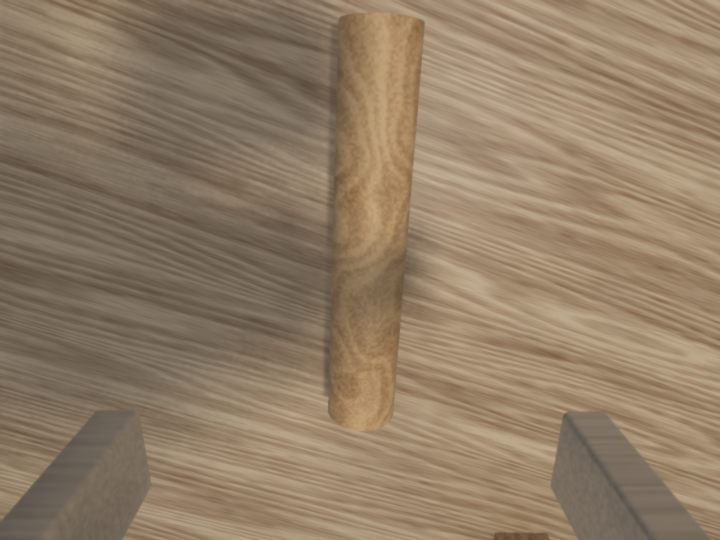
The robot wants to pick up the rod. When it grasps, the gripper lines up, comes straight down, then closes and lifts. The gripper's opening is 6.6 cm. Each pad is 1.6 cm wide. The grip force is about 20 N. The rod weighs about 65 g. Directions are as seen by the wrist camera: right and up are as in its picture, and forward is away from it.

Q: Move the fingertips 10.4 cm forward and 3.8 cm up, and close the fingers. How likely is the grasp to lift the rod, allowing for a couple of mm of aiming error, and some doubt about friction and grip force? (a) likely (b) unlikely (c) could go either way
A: c
